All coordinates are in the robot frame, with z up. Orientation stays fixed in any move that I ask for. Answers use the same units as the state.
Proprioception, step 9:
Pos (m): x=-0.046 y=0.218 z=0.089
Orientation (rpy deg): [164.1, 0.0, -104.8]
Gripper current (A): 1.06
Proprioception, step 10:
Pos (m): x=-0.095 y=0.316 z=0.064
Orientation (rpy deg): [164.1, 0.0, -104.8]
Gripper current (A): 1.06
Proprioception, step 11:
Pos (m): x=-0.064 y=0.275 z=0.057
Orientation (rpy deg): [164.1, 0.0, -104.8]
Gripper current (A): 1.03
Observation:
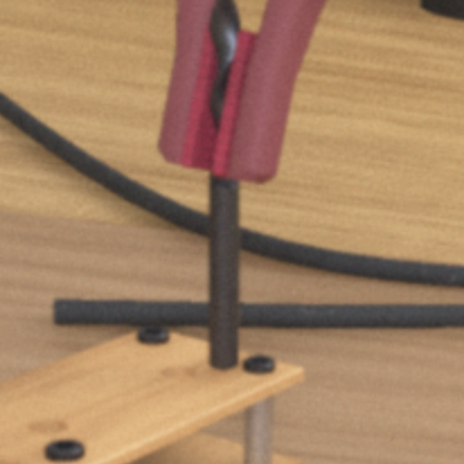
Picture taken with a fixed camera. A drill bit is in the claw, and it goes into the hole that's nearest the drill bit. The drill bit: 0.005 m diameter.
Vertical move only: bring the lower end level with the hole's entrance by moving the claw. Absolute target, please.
x=-0.064 y=0.275 z=0.056
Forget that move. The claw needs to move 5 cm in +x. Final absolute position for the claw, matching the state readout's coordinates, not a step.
x=-0.014 y=0.275 z=0.057
